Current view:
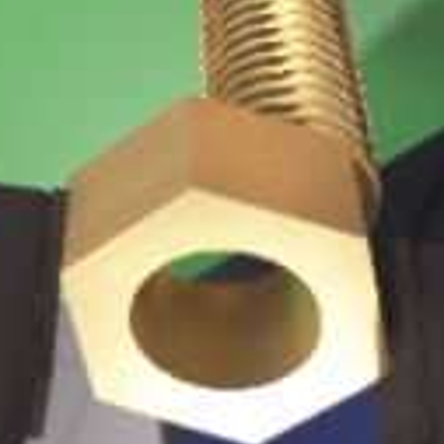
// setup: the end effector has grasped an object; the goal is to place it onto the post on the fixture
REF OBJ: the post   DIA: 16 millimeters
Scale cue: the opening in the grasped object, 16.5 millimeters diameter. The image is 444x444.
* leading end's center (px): [219, 218]
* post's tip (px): [295, 201]
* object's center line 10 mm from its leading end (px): [223, 293]
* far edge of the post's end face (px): [299, 261]
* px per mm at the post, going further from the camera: 8.5

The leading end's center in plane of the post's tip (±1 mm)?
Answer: yes
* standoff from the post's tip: 0.1 mm
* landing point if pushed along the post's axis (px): [219, 217]

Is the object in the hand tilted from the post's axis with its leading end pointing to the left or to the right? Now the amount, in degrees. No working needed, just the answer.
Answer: 0°

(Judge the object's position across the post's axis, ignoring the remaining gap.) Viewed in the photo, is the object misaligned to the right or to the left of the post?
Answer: Left

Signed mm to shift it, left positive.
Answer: -7.0 mm

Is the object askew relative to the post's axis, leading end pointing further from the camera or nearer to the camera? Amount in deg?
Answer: 0°

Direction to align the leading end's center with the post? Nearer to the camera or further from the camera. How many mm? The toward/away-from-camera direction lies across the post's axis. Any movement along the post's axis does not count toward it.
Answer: nearer, 1.5 mm

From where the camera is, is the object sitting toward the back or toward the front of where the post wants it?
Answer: back
